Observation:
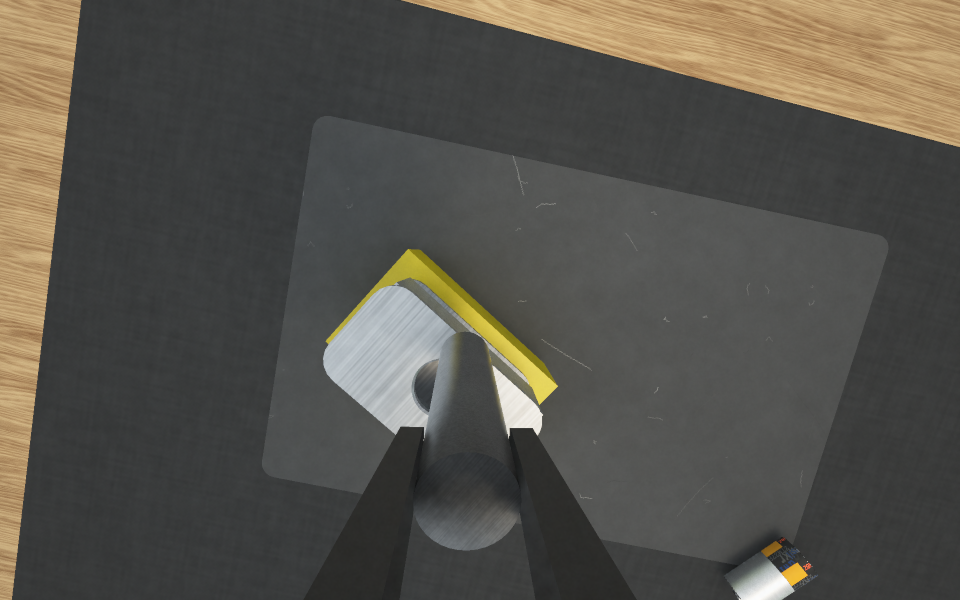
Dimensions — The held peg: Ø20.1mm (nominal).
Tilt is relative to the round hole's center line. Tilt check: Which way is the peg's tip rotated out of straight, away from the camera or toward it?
The tip is rotated 2° toward the camera.

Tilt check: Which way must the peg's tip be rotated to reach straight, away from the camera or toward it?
The tip must be rotated 2° away from the camera.

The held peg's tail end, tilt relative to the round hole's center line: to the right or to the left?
Right

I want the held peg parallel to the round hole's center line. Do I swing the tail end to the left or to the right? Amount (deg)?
Left, 2°

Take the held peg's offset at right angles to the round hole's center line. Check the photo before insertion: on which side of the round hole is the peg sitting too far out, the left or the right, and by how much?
The right, 6.5 mm

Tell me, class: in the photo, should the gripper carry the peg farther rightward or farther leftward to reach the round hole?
It should carry it farther leftward.

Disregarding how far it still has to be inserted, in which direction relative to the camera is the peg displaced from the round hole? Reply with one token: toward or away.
toward

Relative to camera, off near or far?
Near

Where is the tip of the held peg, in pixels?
(464,355)

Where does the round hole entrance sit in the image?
(442,388)

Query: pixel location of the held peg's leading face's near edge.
(469,332)

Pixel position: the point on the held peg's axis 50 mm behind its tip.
(465,406)

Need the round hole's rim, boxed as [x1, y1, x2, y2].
[413, 360, 471, 416]

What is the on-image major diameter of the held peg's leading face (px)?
49 px

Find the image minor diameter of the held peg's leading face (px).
47 px

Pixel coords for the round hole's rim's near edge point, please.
(448,361)

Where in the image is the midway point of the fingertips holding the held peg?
(466,437)

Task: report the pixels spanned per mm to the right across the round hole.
2.3

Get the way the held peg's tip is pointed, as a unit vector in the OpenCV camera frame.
[-0.04, -0.17, 0.99]

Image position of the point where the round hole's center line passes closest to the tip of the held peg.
(440,398)

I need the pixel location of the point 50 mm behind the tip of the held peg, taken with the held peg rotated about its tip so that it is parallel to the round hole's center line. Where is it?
(459,399)
